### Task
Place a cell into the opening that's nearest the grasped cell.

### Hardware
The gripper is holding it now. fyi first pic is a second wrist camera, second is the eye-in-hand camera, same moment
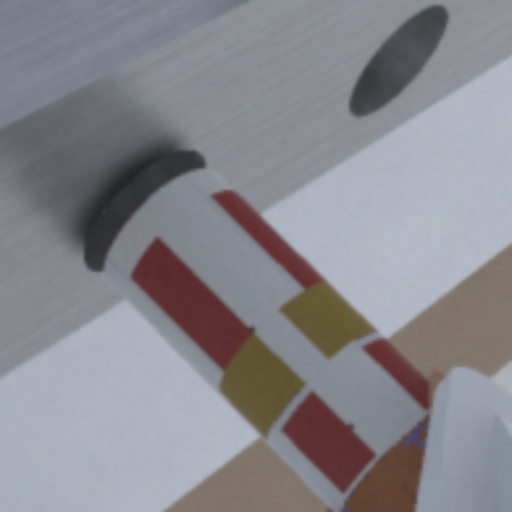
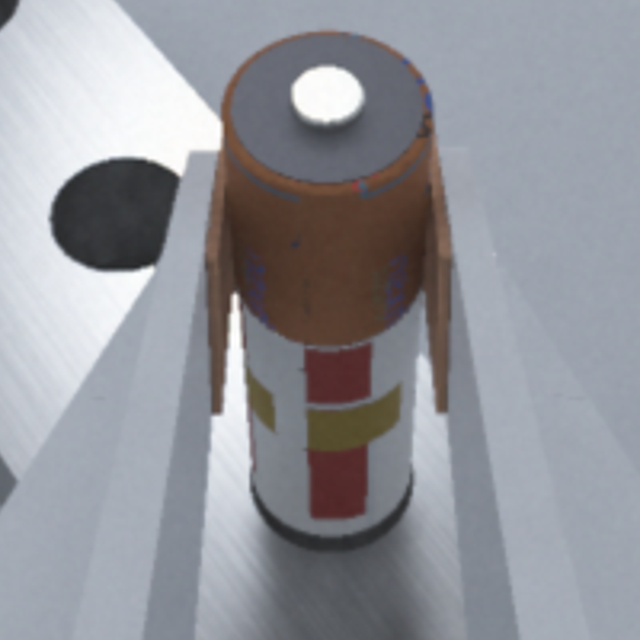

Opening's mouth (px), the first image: [146, 212]
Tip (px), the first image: [160, 225]
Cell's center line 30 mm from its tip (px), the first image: [387, 451]
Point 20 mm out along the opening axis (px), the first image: [295, 361]
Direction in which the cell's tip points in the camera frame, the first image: [-0.70, -0.70, 0.14]
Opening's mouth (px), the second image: [331, 476]
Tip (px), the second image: [331, 465]
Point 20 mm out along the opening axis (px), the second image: [331, 358]
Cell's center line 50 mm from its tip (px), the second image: [327, 106]
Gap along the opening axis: 1.8 mm
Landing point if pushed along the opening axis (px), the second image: [331, 474]
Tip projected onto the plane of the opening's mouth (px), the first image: [147, 212]
